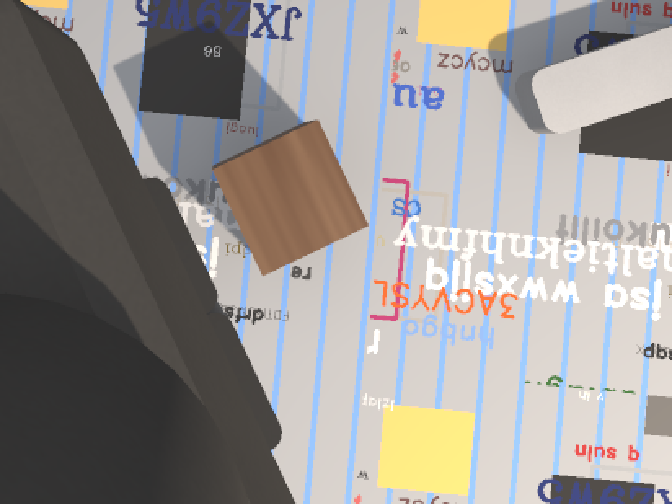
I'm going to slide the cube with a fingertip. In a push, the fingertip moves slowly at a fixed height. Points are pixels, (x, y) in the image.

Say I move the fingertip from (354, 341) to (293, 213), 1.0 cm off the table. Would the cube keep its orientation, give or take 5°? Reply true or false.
true
